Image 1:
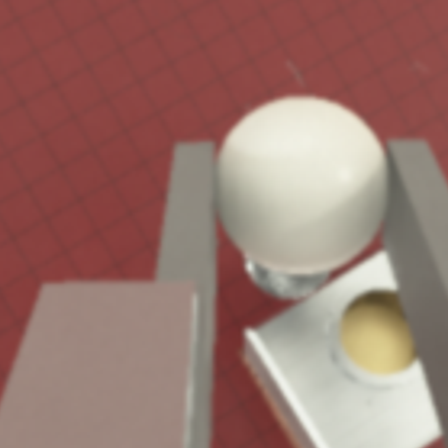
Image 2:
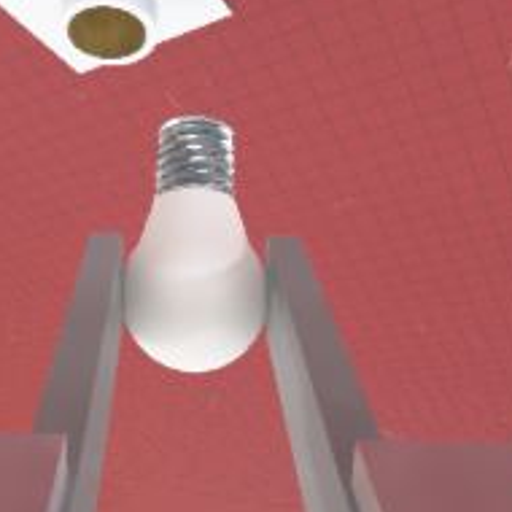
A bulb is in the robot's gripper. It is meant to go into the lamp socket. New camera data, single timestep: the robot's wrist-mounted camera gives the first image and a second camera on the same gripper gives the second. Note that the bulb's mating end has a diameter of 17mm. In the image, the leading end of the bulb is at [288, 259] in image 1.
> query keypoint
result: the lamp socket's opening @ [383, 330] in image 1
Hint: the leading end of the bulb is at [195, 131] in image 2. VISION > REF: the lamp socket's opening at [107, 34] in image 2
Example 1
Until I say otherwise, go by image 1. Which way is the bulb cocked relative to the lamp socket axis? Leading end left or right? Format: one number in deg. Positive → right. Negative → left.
-1
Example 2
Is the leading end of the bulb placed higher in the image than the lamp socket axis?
Yes
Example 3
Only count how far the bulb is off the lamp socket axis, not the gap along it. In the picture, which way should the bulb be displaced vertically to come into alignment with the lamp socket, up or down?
Down
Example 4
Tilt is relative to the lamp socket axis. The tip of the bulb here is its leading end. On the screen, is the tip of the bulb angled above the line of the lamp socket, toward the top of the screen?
No
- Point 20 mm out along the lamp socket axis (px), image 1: [396, 312]
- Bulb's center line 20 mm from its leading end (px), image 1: [295, 220]
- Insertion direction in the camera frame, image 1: [-0.01, 0.32, 0.95]
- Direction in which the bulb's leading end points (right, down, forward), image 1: [-0.02, 0.41, 0.91]
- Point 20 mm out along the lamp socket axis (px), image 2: [100, 106]
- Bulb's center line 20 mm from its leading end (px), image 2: [194, 217]
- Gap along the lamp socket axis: 18.8 mm
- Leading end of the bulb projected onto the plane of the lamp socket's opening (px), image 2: [194, 65]
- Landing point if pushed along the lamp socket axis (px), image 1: [285, 280]
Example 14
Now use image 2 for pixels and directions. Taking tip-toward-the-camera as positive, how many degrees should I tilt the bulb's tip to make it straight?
-6 degrees
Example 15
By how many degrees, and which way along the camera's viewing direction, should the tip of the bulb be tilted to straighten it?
6° away from the camera
